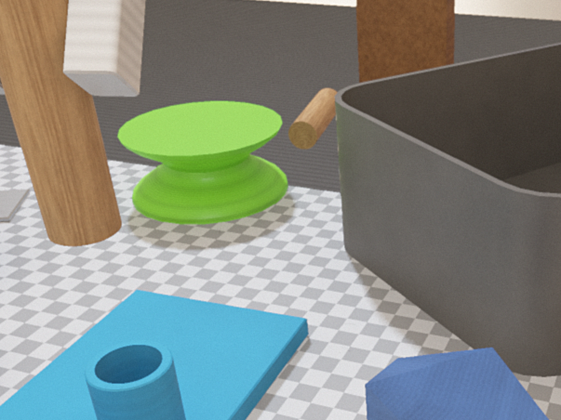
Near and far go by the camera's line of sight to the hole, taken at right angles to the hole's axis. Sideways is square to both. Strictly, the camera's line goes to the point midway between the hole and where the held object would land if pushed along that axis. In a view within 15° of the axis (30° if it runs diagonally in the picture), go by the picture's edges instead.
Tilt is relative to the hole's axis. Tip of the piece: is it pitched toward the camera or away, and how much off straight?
Away, 2.2°
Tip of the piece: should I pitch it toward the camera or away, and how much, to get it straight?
Toward, 2.2°
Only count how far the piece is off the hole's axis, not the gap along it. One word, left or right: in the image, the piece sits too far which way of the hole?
left
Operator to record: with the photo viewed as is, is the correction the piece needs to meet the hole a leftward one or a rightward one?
Rightward
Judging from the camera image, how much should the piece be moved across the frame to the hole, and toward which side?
2 mm toward the right
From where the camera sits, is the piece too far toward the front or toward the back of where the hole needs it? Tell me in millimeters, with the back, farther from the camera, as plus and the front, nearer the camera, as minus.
-4 mm
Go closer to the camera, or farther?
Farther.
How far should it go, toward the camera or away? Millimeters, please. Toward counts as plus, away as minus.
-4 mm
